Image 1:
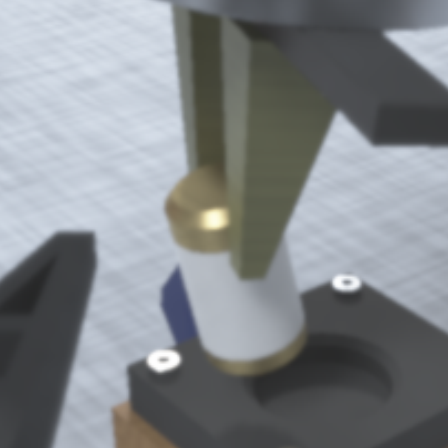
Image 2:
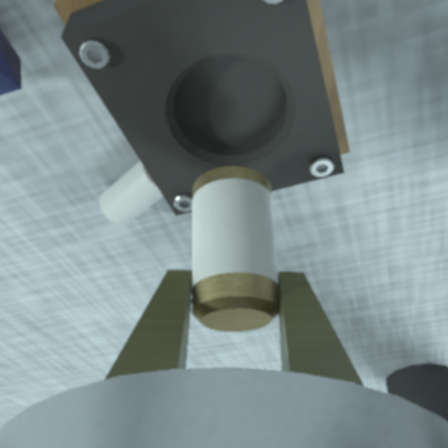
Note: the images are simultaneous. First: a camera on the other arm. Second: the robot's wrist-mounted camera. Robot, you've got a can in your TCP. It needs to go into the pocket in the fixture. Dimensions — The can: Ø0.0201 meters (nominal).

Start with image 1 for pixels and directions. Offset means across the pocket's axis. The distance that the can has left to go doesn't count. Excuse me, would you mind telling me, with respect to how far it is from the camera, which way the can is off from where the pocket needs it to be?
Too near the camera
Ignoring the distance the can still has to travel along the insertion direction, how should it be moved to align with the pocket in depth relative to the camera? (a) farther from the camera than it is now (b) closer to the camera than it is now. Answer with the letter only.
a
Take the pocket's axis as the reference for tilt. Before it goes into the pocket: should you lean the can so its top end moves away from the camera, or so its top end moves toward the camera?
away
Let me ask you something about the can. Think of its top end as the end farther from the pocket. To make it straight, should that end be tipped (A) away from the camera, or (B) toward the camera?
A
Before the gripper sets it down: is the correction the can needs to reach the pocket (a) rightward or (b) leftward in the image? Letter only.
a
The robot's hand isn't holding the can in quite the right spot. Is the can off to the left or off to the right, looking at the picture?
It's off to the left.
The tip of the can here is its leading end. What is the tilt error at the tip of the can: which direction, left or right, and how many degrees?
Right, 11°
